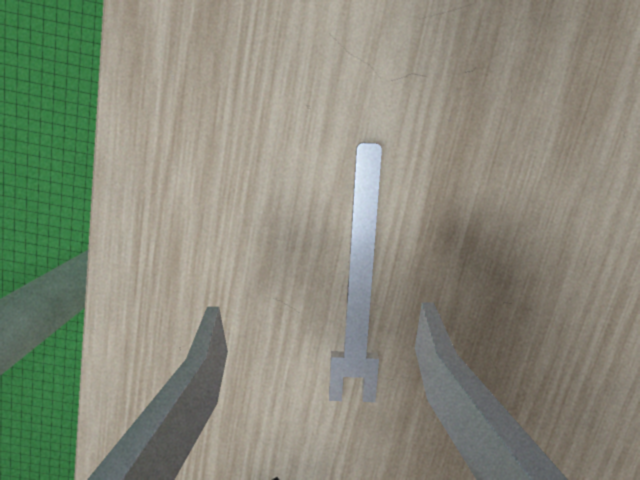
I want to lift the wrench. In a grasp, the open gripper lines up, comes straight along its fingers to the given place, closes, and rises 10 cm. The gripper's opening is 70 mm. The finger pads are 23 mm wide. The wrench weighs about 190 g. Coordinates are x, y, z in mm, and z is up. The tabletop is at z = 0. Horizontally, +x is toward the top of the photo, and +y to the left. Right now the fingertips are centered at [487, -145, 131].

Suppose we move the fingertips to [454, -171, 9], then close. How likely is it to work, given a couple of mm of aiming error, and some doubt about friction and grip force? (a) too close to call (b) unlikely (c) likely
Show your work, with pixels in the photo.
Open fingertips: [305, 291] and [414, 289]
Their height above the table: 9 mm
Way in: clear.
The fingers overlap it by 4 mm from their tips.
Width at the pads: 14 mm
Once gripped, the pads press on it about 5° from head-on.
Weight: about 190 g
Center of mass: [358, 292]
The pads can hold that.
Answer: c
